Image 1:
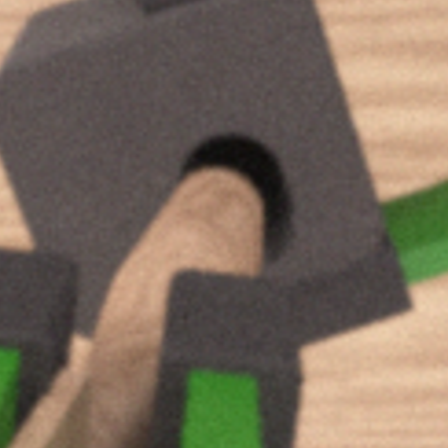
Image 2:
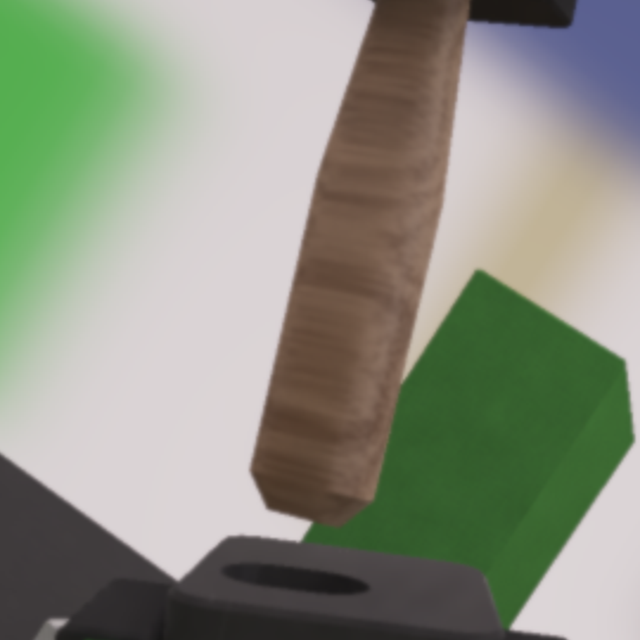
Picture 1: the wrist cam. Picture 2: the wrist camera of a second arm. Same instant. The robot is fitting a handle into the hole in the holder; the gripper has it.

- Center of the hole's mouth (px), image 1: [237, 203]

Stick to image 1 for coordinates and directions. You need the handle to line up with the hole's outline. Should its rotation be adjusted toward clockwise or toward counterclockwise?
It should be adjusted toward counterclockwise.
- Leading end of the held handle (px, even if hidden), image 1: [220, 227]

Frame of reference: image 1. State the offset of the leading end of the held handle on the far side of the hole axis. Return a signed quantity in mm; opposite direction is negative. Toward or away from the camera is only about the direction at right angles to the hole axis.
0.8

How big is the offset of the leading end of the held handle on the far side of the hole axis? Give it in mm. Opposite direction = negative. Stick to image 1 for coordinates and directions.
0.8
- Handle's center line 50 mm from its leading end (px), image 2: [400, 99]
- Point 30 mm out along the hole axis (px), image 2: [326, 321]
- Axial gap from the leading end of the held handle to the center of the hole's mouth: 6.9 mm
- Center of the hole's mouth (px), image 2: [295, 578]
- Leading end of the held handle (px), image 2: [303, 518]

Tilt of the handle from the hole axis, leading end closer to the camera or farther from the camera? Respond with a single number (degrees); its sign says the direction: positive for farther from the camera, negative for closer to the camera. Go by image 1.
4

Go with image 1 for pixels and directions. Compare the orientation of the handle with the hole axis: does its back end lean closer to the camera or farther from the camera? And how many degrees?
Closer, 4°
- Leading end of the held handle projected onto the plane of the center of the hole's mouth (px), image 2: [296, 574]
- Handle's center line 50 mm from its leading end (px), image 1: [145, 363]
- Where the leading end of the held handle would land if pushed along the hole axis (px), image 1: [220, 209]
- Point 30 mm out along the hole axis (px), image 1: [241, 286]
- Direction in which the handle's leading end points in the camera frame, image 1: [0.11, -0.24, 0.96]

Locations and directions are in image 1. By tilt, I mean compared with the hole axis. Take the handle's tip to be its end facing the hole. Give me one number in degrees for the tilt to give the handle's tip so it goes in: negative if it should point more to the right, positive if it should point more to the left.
+8°

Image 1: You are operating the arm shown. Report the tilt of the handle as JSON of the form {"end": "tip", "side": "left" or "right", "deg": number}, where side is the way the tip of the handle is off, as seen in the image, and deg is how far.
{"end": "tip", "side": "right", "deg": 8}
